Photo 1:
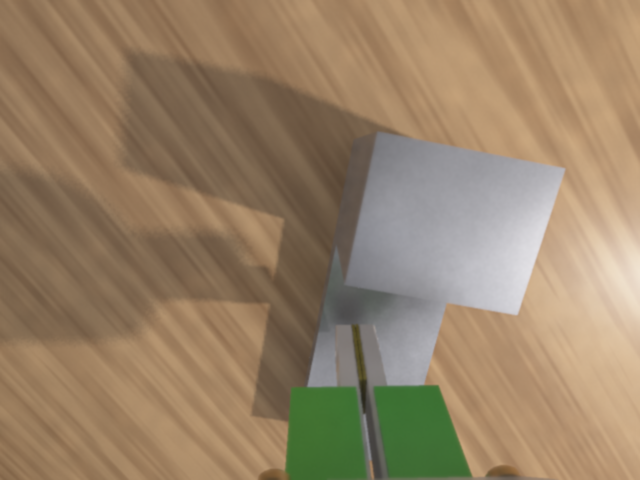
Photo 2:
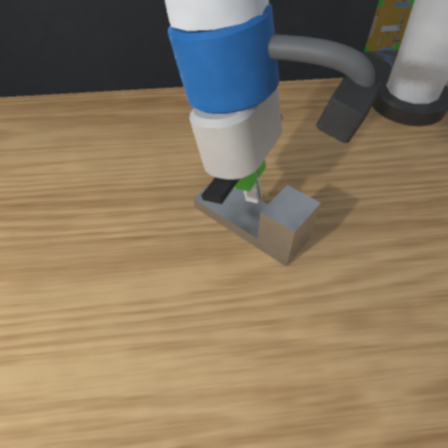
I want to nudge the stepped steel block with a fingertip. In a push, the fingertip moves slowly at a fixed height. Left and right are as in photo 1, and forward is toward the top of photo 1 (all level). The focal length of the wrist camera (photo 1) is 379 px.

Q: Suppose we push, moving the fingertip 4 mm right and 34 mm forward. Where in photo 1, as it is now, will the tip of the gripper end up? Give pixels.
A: (371, 222)

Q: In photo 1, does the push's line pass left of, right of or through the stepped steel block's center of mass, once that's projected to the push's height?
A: Left of it

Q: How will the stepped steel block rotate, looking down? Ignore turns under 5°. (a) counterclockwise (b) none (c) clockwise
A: c
